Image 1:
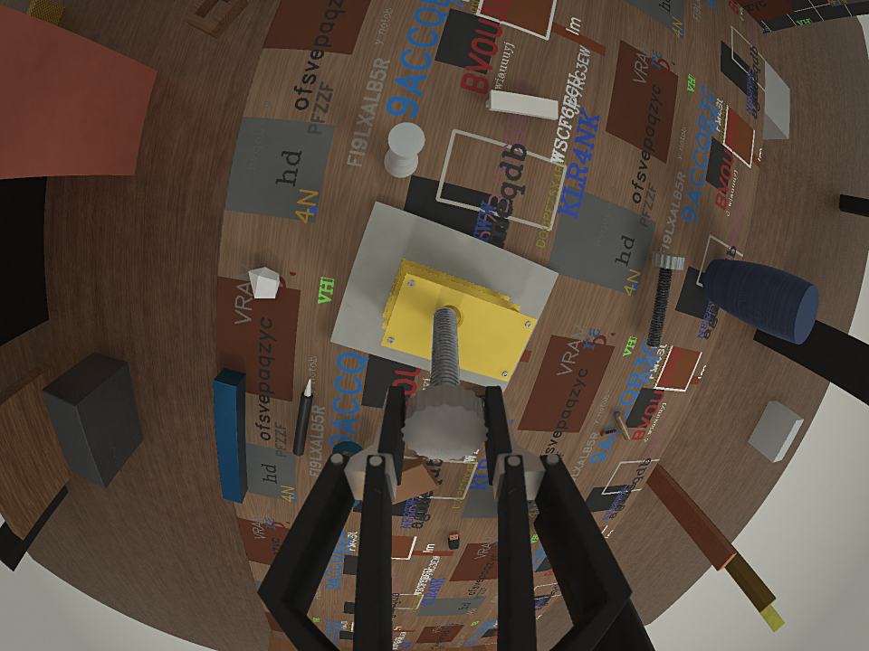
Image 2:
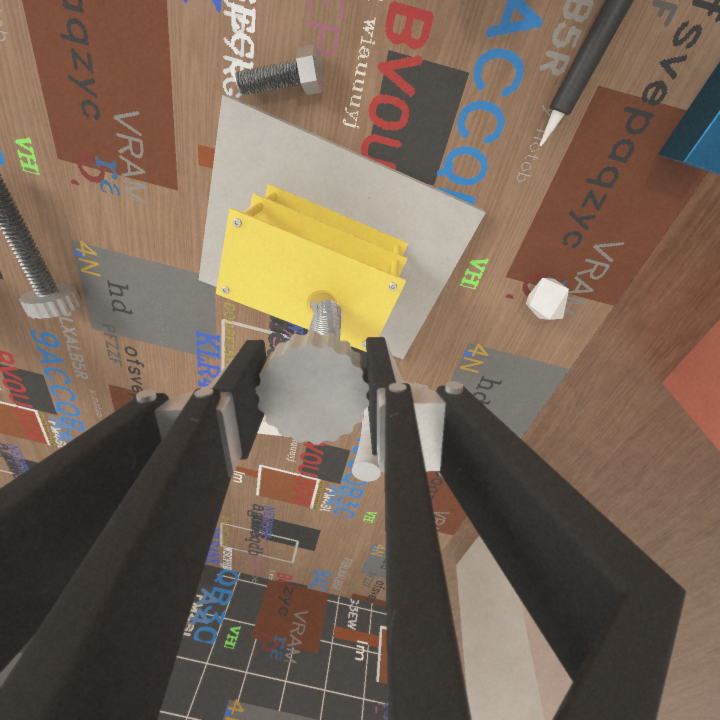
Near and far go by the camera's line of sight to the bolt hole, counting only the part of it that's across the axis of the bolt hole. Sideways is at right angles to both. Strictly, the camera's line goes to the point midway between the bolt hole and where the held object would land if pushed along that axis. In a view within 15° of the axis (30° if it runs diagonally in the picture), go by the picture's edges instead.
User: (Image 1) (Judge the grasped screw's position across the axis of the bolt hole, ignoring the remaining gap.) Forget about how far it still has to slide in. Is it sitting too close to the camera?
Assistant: Yes
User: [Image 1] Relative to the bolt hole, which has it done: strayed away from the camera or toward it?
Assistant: toward
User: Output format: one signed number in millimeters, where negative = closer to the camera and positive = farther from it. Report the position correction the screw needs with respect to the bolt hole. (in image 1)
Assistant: 3.1
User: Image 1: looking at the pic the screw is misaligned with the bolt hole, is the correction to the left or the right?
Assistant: to the right
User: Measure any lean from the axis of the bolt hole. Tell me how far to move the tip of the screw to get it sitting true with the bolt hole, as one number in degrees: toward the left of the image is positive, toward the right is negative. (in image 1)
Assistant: 13°
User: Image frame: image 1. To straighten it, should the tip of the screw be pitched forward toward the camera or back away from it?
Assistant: The tip should be pitched back away from the camera.
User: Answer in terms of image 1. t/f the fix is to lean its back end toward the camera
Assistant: true
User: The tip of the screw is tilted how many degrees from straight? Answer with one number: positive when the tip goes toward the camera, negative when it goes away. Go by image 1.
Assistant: +7°
